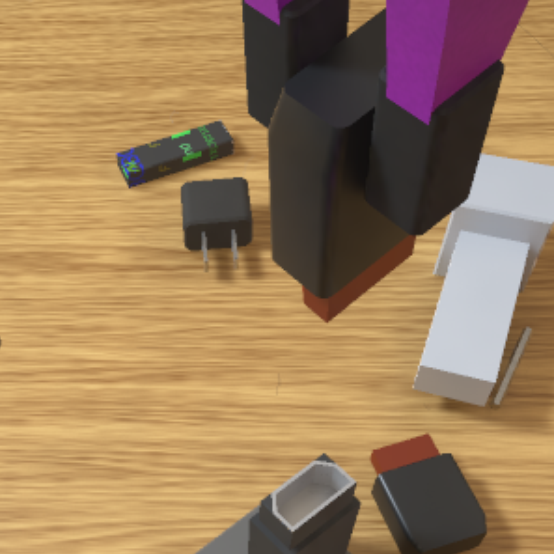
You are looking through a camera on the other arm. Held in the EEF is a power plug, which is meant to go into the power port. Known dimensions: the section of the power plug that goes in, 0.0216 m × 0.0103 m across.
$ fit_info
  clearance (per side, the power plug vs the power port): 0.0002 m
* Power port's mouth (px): (308, 491)
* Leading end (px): (350, 273)
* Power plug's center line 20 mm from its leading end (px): (359, 191)
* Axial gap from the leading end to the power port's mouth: 81.4 mm
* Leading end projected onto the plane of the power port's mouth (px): (311, 490)

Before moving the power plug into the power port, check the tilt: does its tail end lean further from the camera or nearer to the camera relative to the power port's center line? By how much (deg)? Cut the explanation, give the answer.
5.7° nearer

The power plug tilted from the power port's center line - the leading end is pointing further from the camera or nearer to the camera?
Further

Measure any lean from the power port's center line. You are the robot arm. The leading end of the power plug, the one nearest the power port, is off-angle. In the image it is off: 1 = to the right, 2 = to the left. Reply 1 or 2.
1

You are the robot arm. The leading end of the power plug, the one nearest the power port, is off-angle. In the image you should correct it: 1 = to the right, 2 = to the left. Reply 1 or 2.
2

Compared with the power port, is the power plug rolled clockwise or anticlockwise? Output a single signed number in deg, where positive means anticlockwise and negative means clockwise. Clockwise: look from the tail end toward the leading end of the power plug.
0.3
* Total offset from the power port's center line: 0.8 mm
